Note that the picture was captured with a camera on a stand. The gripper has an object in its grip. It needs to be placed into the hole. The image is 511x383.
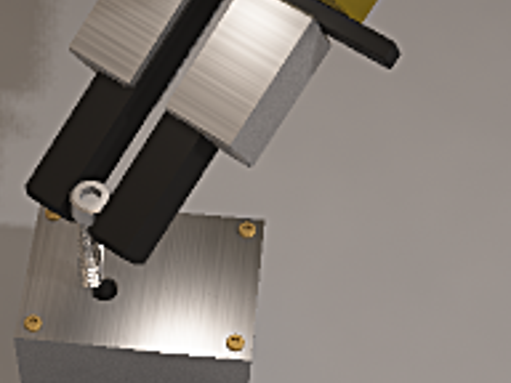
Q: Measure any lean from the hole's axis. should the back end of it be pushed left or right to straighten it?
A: left

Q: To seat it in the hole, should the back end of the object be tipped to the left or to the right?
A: left

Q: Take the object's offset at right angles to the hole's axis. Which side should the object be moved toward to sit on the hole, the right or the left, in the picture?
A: right

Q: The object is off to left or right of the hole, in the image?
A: Left

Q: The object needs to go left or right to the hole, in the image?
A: Right

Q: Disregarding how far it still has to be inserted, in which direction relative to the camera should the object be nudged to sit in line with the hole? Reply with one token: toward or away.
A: toward
